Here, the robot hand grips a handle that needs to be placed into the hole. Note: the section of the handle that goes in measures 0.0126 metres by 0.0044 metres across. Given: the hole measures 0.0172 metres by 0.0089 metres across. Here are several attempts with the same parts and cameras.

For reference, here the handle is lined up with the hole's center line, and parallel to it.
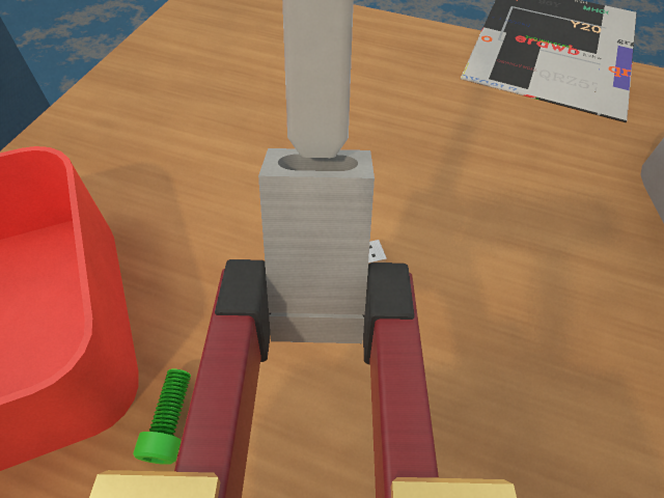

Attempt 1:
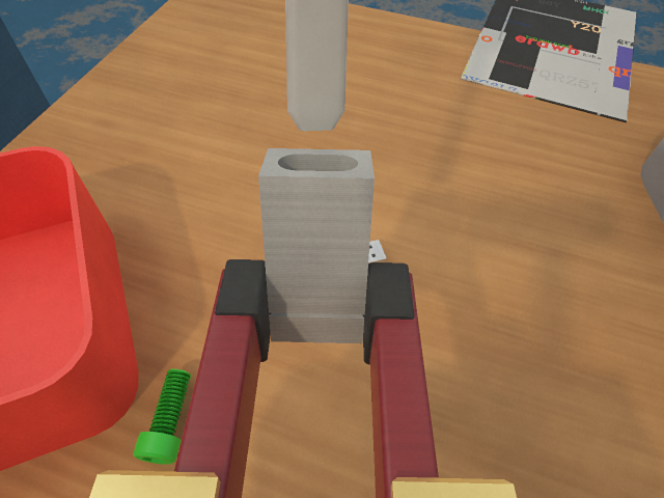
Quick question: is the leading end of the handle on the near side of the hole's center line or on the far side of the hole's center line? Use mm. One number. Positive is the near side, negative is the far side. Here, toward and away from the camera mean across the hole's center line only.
-6.0
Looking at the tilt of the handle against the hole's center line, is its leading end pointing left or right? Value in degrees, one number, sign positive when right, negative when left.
-1
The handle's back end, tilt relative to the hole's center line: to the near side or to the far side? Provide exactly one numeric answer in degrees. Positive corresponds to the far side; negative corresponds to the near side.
9
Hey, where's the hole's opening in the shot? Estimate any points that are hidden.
(317, 162)
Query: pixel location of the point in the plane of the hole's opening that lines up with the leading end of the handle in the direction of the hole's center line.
(316, 151)

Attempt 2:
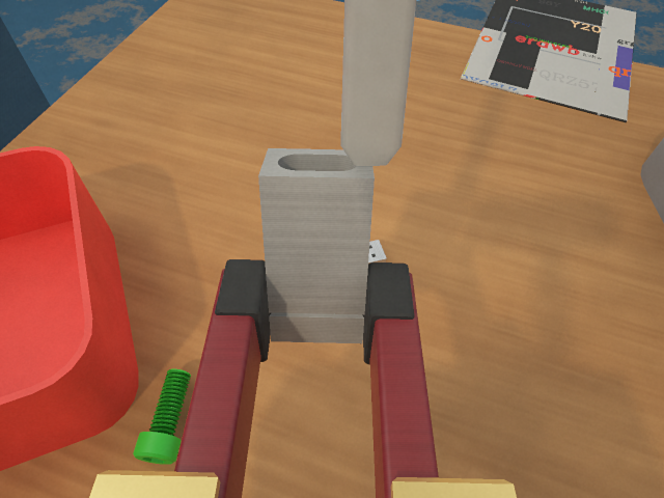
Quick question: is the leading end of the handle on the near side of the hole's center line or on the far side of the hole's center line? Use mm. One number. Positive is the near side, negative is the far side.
0.8
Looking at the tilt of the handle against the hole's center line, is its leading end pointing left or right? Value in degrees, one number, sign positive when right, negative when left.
0
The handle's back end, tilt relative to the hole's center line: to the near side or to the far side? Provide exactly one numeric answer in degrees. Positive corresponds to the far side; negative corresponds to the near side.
0
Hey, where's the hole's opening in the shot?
(317, 162)
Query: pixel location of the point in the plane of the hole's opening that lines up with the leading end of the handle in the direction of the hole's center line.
(369, 165)

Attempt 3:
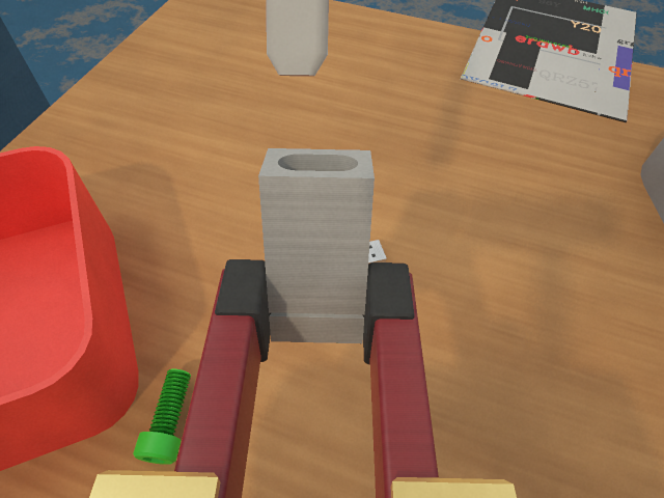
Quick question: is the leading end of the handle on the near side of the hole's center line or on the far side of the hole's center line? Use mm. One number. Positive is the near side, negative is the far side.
-5.9
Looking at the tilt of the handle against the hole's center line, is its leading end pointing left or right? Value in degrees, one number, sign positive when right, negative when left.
-2
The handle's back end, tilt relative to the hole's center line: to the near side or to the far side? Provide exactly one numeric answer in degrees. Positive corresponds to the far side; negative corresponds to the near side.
18
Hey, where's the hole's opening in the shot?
(317, 162)
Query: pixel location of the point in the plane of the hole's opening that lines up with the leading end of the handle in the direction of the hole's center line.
(298, 151)

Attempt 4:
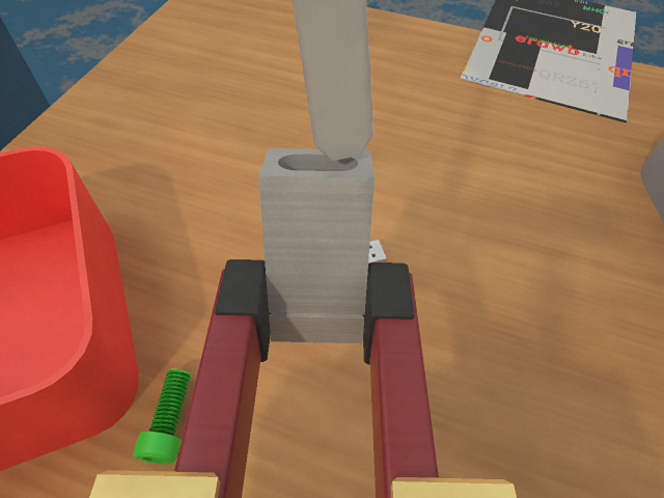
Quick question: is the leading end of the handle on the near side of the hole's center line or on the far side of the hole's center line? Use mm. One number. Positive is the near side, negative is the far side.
0.2
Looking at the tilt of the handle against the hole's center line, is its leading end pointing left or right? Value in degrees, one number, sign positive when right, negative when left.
7
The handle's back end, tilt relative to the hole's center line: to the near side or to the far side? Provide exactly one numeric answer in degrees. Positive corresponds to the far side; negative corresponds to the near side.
-8
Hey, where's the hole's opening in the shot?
(317, 162)
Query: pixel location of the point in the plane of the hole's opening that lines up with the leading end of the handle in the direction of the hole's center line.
(345, 163)
